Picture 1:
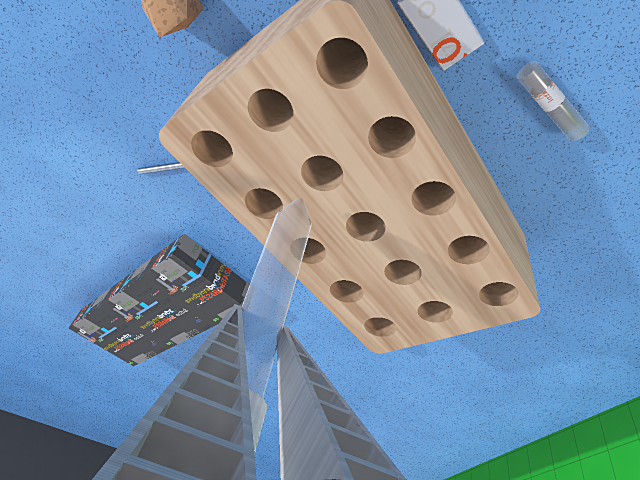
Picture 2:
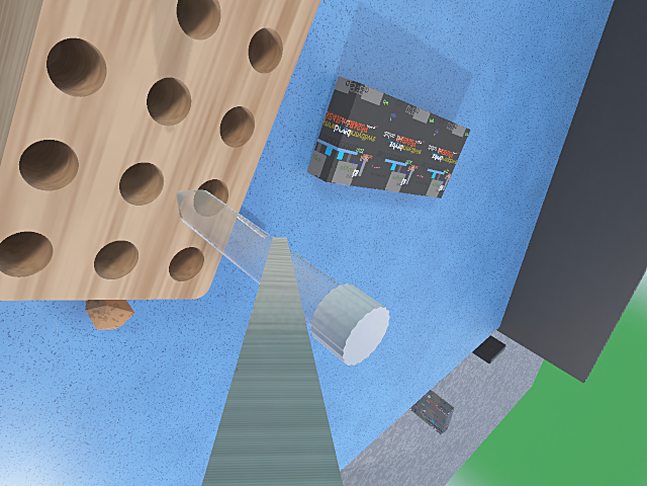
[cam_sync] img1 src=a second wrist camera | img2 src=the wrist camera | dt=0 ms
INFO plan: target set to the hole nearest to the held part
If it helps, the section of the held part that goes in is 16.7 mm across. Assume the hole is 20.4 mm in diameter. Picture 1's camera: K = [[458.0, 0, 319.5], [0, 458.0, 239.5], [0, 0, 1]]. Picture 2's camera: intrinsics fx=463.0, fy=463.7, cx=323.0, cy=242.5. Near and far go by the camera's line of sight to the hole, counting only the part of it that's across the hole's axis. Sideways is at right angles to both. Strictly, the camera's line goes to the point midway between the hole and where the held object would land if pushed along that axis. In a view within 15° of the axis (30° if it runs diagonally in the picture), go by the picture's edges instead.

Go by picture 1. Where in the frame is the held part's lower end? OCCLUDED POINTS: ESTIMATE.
(299, 201)
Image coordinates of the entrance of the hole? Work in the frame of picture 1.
(322, 173)
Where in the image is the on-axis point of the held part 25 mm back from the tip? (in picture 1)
(288, 237)
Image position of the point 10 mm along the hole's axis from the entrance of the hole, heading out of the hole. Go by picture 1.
(318, 186)
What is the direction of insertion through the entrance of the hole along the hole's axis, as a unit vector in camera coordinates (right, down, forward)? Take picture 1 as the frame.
[0.17, -0.68, 0.71]
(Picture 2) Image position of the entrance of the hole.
(142, 184)
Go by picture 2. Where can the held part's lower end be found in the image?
(180, 194)
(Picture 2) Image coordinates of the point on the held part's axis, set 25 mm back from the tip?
(209, 217)
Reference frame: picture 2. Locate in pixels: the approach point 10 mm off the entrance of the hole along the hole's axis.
(152, 192)
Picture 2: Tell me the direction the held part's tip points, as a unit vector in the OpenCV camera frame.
[-0.68, -0.44, 0.59]
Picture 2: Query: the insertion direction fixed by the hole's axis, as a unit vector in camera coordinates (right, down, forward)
[-0.68, -0.44, 0.59]
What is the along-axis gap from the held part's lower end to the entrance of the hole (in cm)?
1.2
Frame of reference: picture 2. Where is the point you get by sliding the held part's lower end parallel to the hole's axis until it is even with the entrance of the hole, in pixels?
(167, 185)
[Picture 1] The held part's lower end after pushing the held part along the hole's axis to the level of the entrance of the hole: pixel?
(304, 186)
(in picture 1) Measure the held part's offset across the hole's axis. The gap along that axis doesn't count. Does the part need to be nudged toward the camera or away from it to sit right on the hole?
Toward it
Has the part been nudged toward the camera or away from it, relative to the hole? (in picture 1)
Away from it
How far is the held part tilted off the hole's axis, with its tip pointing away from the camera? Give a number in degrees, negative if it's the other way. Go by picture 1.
0
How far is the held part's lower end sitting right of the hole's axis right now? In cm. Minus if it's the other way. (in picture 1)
-0.6
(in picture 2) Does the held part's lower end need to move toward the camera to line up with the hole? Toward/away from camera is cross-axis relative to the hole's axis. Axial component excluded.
Yes
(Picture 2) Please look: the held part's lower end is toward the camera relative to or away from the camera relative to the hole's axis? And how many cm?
1.0 cm away
